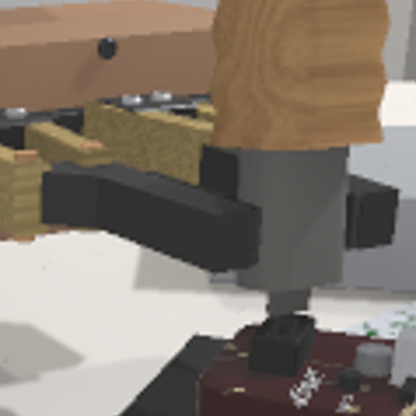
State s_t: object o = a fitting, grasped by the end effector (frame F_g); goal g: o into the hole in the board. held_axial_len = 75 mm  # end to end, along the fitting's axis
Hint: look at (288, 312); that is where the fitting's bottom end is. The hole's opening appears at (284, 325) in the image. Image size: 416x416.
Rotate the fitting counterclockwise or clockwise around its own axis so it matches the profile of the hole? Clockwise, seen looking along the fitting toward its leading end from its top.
counterclockwise

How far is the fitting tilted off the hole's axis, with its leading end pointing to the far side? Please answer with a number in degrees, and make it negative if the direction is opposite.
-7

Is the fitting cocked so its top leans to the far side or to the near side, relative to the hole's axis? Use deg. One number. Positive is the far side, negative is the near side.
7

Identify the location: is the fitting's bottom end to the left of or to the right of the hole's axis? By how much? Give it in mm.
right, 0.4 mm

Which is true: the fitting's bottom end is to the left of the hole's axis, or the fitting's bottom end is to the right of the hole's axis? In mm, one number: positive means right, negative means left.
0.4

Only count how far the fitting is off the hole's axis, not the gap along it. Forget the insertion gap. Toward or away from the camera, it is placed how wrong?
Too far away from the camera

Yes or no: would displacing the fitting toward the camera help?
Yes

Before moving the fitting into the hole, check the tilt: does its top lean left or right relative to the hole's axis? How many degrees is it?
left, 3°

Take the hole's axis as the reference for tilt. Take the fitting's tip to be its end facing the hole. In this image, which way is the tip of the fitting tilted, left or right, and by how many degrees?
Right, 3 degrees

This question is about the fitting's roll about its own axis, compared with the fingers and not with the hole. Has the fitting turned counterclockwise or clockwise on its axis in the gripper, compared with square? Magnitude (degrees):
Can't tell exactly from this view: somewhere between 18° clockwise and 14° counterclockwise. A closer look or another angle would help.
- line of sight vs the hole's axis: 71°
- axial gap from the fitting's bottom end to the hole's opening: 1.3 mm
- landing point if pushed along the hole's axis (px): (287, 319)
